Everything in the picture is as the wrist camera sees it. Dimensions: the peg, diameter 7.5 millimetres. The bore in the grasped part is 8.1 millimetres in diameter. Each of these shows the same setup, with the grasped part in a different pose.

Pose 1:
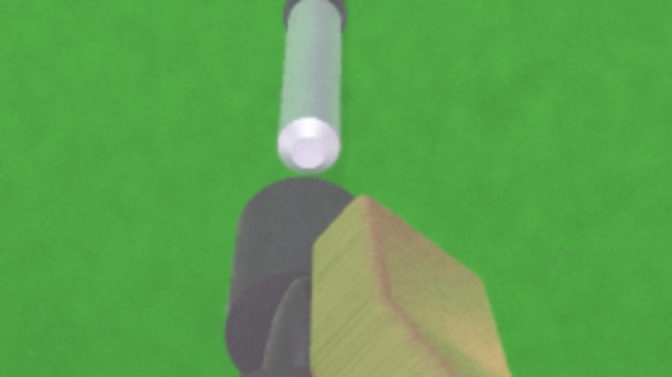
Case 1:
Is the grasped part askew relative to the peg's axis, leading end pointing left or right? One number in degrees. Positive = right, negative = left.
0
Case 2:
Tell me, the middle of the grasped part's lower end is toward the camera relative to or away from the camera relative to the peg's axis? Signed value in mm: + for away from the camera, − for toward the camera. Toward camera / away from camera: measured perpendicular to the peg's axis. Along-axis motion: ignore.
0.0
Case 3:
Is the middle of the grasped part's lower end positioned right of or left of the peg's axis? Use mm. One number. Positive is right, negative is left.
0.0
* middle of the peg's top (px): (308, 152)
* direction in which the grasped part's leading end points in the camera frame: [0.00, -0.56, 0.83]
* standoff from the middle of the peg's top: 21.2 mm

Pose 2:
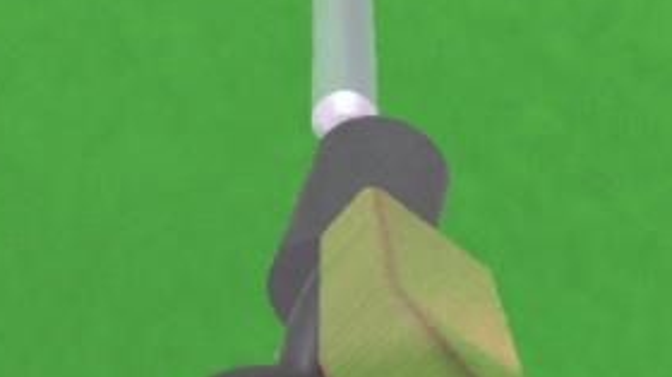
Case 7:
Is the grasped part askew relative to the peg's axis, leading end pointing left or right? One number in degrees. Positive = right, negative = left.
13
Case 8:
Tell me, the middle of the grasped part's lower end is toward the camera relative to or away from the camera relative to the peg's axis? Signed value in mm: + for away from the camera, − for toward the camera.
-0.9
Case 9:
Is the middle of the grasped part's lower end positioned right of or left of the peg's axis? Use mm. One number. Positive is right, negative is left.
3.8
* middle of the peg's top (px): (344, 128)
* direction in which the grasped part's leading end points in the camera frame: [0.21, -0.68, 0.70]
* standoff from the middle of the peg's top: 10.8 mm

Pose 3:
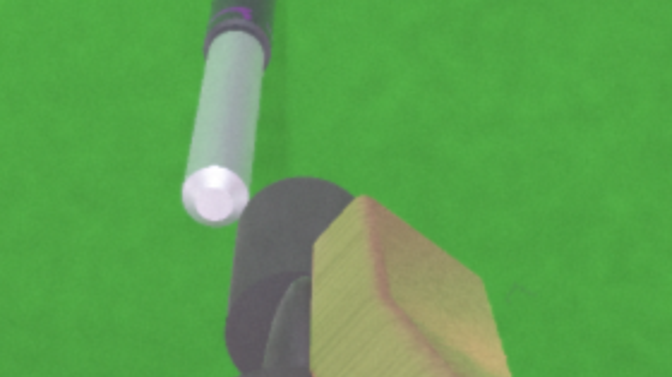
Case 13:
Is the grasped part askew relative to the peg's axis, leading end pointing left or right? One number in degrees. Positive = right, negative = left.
0
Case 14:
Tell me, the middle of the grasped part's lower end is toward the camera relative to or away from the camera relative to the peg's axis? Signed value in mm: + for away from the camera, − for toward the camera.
0.1
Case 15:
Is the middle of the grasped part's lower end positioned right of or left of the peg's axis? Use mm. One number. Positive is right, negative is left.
10.2
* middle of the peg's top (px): (214, 203)
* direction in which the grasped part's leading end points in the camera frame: [0.00, -0.56, 0.83]
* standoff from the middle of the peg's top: 5.1 mm

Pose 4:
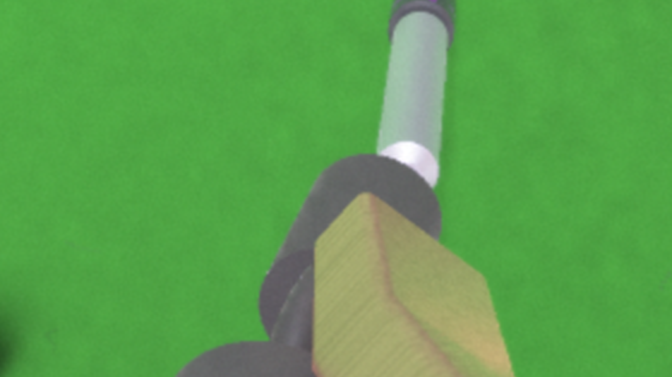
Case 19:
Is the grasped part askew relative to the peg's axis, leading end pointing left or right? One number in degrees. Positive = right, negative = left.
8
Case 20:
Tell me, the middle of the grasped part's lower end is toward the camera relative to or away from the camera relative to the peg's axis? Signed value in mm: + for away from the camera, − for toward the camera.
-1.7
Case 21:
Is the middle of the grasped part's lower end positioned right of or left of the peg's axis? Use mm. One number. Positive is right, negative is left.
-2.9
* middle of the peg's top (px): (405, 177)
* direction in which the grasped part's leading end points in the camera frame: [0.22, -0.56, 0.80]
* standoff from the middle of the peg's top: 13.0 mm

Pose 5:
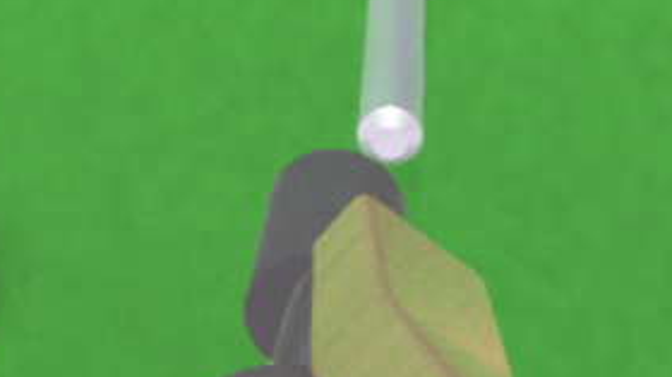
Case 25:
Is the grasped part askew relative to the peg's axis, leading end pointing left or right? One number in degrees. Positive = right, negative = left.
2
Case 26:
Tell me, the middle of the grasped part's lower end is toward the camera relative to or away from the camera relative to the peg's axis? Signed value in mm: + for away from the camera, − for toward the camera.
0.8
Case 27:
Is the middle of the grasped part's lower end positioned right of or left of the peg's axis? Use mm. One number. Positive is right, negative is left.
-5.3
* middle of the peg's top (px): (389, 143)
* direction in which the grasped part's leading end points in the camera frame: [0.08, -0.61, 0.78]
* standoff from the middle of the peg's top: 13.7 mm

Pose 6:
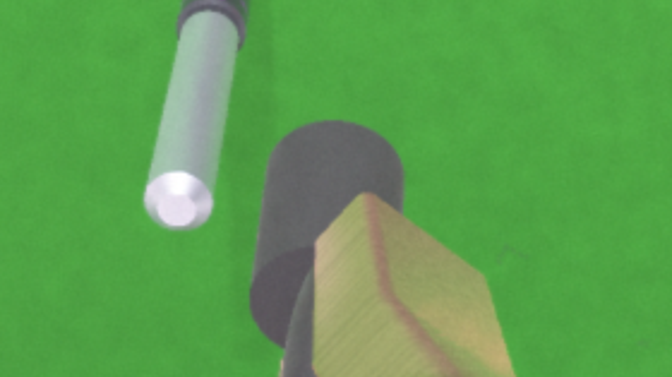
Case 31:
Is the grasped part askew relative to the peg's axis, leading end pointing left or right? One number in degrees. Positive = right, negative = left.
1
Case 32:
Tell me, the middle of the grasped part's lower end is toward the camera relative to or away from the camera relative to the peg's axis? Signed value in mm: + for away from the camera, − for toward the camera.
-7.3
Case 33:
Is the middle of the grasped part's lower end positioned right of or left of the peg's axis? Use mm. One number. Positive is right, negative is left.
16.5
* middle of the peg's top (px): (176, 209)
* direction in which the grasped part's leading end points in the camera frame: [0.04, -0.70, 0.71]
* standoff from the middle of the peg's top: 1.0 mm

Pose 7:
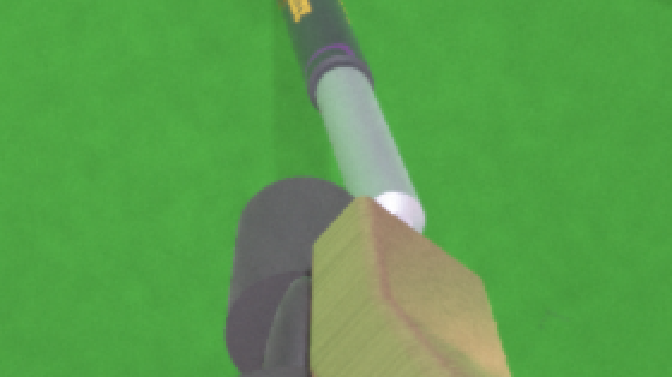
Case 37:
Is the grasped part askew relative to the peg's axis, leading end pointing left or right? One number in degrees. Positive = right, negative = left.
8
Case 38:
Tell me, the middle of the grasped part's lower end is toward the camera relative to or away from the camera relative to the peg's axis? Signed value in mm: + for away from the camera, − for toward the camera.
-4.6
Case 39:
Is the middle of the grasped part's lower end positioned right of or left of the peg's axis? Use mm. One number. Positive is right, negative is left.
-9.8
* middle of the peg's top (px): (394, 228)
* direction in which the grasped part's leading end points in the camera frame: [0.00, -0.56, 0.83]
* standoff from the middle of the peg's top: 3.9 mm

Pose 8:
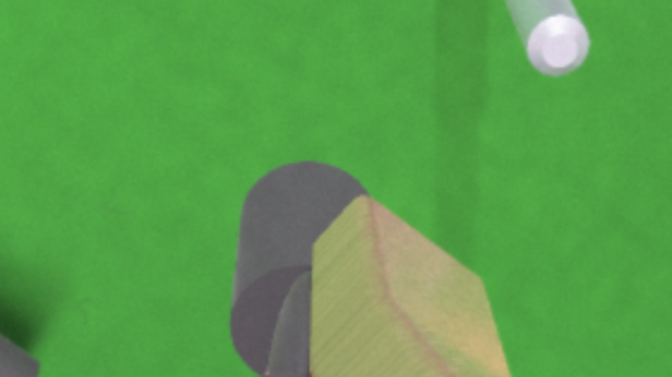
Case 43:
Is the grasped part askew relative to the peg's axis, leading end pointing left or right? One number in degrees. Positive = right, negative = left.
4
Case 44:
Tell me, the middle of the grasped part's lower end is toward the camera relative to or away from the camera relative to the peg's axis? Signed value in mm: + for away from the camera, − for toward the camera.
0.9
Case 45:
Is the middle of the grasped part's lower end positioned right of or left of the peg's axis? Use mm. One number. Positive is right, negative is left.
-32.5
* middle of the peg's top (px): (560, 50)
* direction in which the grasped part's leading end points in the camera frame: [0.00, -0.60, 0.80]
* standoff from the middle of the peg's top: 25.3 mm
